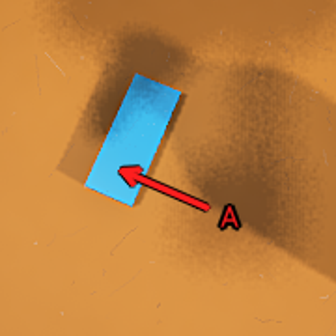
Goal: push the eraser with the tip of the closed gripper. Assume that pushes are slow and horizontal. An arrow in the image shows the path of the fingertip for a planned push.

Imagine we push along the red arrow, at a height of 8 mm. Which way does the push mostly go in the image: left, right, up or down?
left

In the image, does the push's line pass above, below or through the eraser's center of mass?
Below it

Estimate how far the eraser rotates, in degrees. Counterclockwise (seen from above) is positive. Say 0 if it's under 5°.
-32
